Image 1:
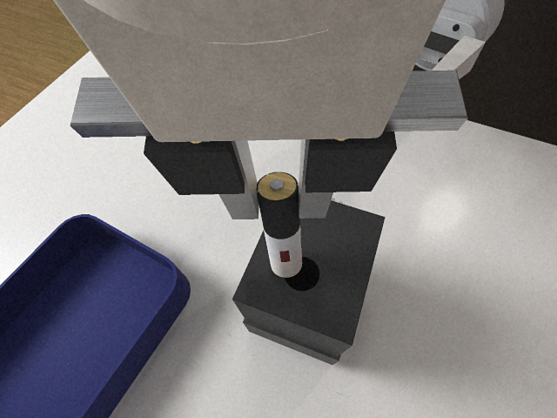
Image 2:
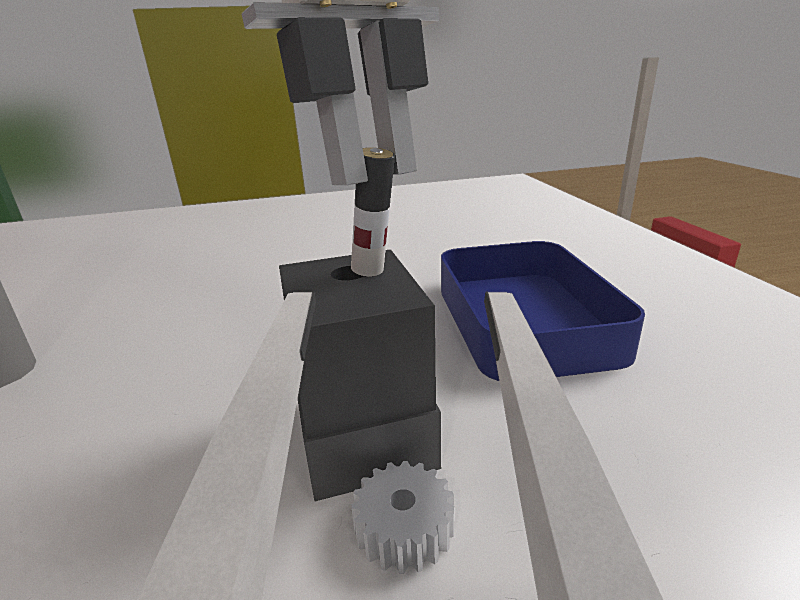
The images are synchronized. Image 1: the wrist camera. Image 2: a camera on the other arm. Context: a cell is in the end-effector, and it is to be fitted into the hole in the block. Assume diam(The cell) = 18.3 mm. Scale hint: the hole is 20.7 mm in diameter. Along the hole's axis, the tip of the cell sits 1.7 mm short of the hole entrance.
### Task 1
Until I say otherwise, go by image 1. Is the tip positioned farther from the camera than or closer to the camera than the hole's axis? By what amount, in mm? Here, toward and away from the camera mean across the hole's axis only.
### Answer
5.0 mm farther
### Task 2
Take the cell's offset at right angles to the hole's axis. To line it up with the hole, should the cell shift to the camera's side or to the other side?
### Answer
the camera's side
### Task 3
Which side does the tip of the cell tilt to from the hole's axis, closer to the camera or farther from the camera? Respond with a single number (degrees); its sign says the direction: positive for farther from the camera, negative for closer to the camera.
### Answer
-11
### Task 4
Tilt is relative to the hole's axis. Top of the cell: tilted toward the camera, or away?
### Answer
Away
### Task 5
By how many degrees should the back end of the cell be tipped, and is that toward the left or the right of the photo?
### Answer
3°, toward the right.
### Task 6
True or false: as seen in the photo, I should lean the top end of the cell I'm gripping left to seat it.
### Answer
False
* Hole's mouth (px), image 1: (301, 273)
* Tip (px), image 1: (286, 263)
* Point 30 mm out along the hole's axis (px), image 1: (303, 254)
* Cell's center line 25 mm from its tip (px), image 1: (283, 239)
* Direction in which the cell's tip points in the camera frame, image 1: [0.06, 0.64, 0.77]
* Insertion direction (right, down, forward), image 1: [0.01, 0.49, 0.87]
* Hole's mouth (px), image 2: (349, 272)
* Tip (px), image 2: (367, 268)
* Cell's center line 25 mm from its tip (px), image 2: (370, 227)
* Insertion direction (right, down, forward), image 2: [0.04, 0.89, 0.45]
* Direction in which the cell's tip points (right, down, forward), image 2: [-0.11, 0.83, 0.55]
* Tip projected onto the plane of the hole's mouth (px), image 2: (367, 271)
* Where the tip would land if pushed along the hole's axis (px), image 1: (286, 264)
